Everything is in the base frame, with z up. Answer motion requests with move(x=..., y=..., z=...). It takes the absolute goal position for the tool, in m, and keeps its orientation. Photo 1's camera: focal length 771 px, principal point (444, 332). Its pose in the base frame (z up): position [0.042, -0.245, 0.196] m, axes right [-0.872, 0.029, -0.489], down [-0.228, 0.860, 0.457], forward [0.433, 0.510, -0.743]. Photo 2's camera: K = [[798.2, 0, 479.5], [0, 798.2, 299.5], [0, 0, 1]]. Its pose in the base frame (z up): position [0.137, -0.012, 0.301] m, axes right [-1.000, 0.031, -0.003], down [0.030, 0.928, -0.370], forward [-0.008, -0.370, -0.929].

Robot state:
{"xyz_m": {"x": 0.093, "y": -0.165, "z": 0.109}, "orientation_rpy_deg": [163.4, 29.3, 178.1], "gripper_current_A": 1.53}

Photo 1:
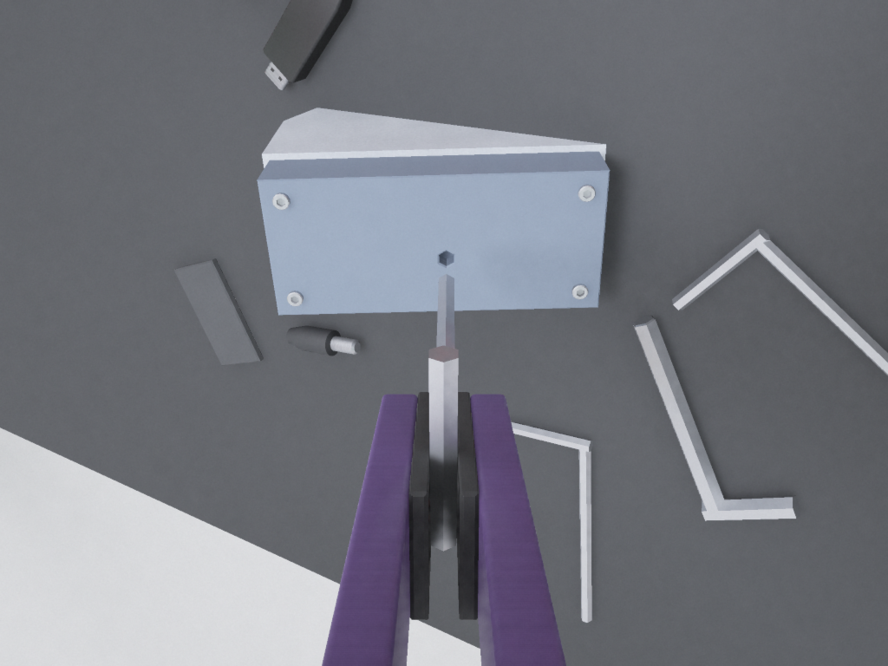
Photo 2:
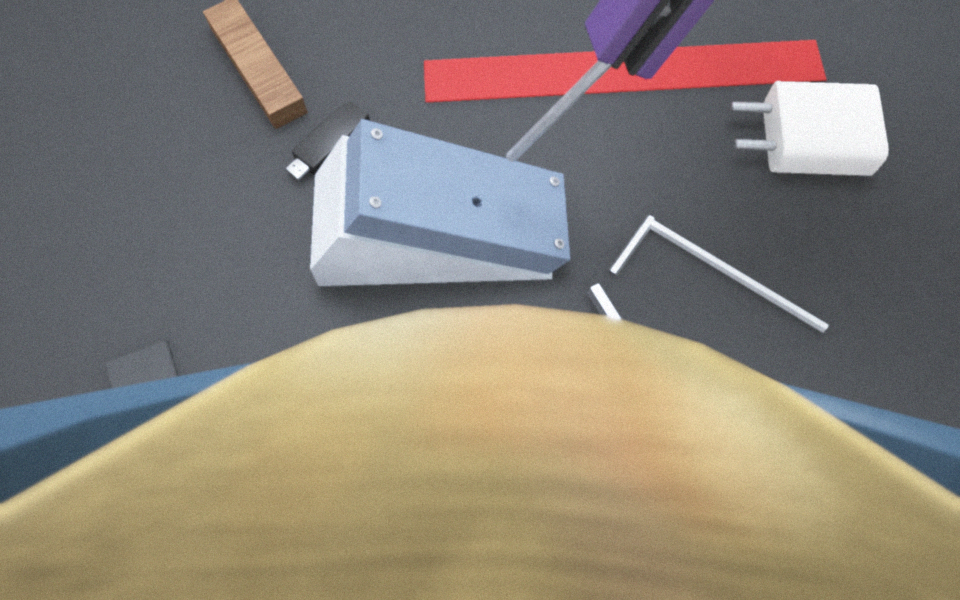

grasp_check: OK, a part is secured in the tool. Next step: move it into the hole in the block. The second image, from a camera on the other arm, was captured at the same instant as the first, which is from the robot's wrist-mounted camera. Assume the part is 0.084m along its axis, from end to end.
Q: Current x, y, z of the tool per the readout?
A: {"x": 0.093, "y": -0.165, "z": 0.109}
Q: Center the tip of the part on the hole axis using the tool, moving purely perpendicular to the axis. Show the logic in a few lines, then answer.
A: Now at {"x": 0.093, "y": -0.165, "z": 0.109}
Move by {"x": 0.000, "y": 0.006, "z": 0.000}
x: 0.093 + 0.000 = 0.093
y: -0.165 + 0.006 = -0.159
z: 0.109 + 0.000 = 0.109
Final answer: move(x=0.093, y=-0.159, z=0.109)
